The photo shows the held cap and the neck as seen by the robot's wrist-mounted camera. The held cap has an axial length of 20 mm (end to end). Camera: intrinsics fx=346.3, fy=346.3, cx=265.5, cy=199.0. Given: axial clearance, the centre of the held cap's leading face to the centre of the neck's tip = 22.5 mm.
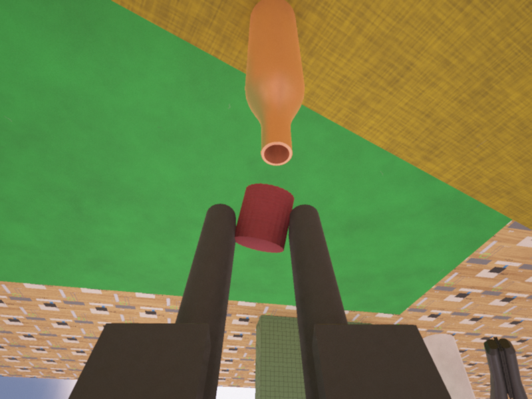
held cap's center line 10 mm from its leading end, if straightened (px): x=270, y=215
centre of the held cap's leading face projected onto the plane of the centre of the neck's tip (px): x=269, y=154
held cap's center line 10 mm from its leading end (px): x=264, y=219
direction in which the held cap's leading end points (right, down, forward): [0.21, -0.91, 0.35]
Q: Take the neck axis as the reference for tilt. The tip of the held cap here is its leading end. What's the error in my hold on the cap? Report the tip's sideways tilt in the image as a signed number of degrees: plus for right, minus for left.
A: 12.9°
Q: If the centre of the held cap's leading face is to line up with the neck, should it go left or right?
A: right
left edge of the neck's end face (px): x=261, y=154
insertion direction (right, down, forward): [0.00, -0.75, 0.66]
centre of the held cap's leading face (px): x=269, y=194
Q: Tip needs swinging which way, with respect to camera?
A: Away from the camera.
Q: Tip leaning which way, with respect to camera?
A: Toward the camera.
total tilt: 23.4 deg
